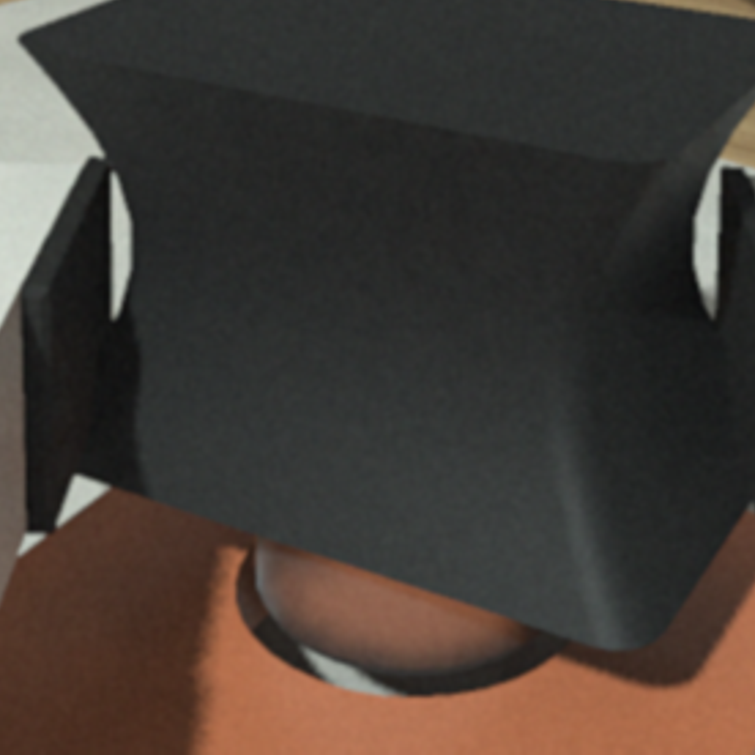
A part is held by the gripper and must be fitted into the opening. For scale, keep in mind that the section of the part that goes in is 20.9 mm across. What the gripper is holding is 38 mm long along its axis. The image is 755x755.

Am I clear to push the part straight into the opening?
Yes. It's lined up and straight, so slide it straight in.
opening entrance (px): [410, 583]
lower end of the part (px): [411, 582]
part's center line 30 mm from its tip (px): [415, 157]
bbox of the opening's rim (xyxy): [235, 490, 587, 696]
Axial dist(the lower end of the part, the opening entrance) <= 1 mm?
yes
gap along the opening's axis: 0.0002 m
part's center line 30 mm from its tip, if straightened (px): [418, 157]
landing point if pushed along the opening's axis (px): [411, 585]
